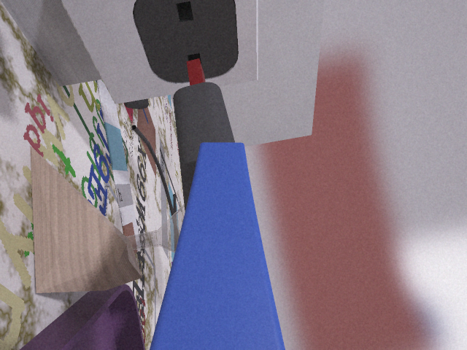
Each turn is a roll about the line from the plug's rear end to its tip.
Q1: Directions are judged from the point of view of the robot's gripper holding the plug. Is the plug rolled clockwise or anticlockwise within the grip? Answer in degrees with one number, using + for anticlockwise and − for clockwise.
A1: 8.9
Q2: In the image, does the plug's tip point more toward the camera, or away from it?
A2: away
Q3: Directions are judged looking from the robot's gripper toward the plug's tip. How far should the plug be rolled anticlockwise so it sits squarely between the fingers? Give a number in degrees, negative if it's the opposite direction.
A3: -8.9
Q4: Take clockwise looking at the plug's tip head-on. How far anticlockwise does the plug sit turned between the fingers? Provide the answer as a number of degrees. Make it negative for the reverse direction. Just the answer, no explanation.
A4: -8.9
